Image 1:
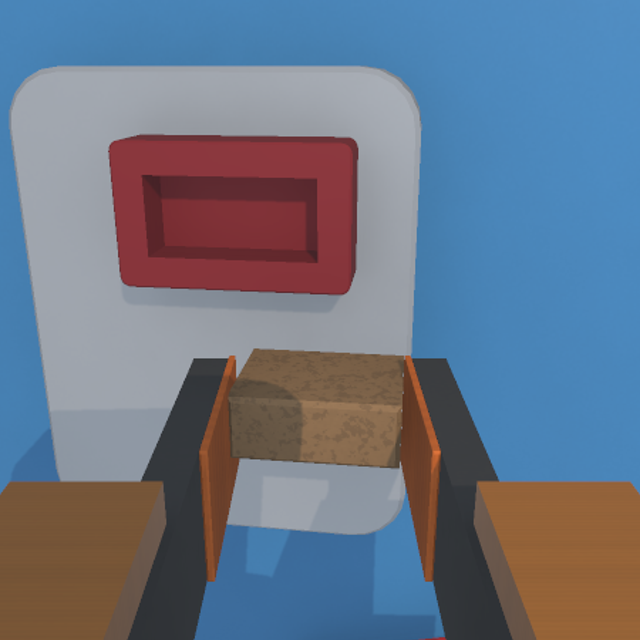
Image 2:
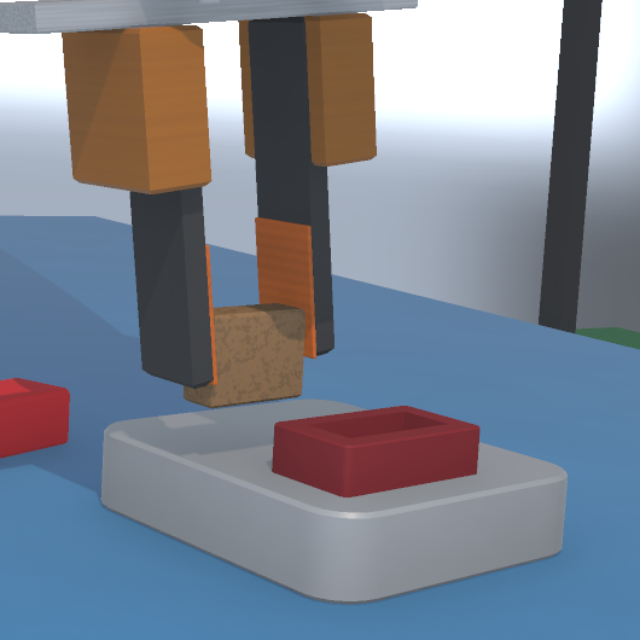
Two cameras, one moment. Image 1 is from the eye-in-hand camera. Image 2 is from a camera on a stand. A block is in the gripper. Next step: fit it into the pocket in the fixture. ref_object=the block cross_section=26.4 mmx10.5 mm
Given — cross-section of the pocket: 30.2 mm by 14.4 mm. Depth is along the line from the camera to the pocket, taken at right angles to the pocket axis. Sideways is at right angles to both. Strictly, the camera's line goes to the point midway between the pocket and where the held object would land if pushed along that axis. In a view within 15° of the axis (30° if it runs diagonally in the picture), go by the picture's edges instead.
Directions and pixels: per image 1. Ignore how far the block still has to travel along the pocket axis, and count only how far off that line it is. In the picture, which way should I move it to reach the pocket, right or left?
left
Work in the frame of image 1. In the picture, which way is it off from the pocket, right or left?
right
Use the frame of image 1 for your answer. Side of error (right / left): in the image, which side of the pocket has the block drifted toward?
Right
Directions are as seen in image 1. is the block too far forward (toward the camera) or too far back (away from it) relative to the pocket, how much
too far back, 15 mm
